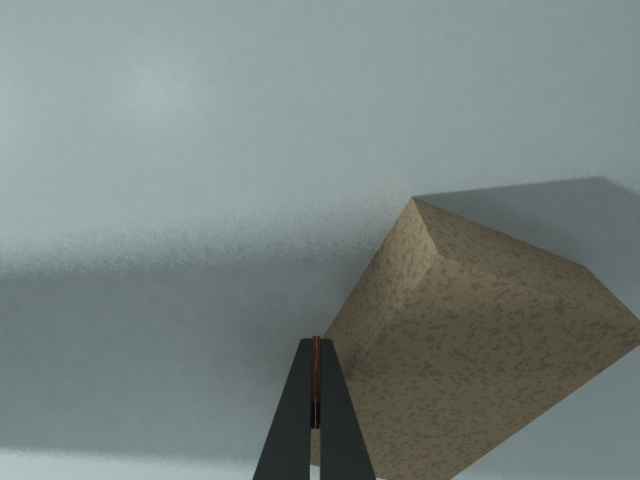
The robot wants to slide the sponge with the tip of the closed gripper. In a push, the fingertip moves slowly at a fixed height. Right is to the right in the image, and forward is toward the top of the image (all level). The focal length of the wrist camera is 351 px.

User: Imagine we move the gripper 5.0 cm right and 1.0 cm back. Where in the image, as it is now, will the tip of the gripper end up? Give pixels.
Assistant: (469, 368)

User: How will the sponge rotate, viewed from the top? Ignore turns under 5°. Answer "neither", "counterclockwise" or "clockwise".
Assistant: clockwise
